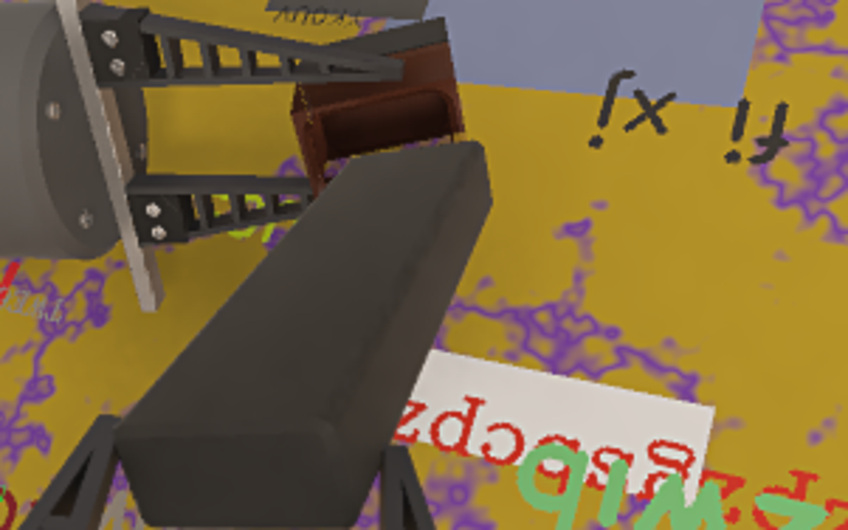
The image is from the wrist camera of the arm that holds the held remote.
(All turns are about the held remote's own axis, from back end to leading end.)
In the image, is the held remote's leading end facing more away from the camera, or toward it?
Away
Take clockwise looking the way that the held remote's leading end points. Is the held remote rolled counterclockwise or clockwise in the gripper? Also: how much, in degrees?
Counterclockwise, 20 degrees
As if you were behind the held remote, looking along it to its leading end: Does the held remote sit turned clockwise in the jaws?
No
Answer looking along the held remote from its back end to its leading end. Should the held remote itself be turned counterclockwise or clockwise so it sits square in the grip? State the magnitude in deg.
Clockwise, 20 degrees
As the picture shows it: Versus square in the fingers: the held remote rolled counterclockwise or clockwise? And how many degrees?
Counterclockwise, 20 degrees
